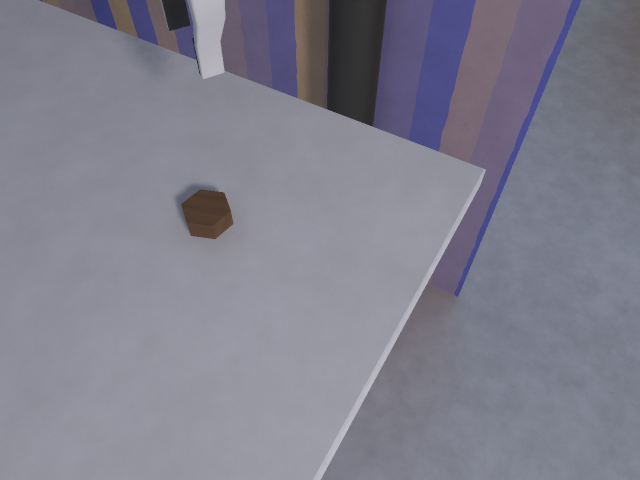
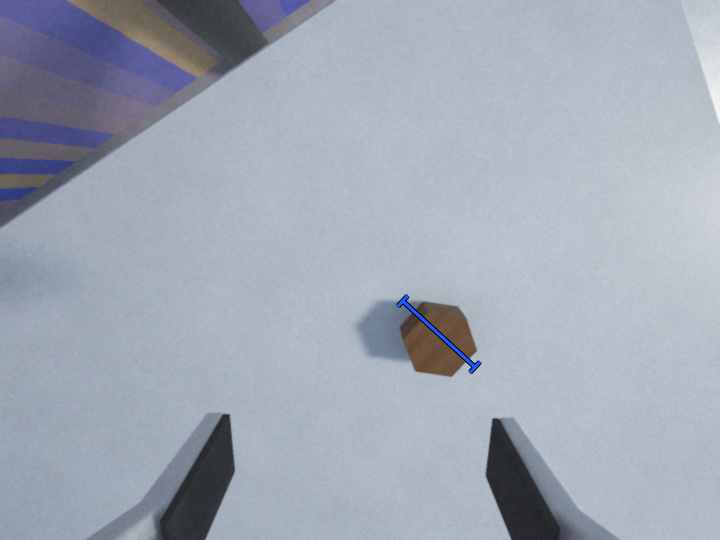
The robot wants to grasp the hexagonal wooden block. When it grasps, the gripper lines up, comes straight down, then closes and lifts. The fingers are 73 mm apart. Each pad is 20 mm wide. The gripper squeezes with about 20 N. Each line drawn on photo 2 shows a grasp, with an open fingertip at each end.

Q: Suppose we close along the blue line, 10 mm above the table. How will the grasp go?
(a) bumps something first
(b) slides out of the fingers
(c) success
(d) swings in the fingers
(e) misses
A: c
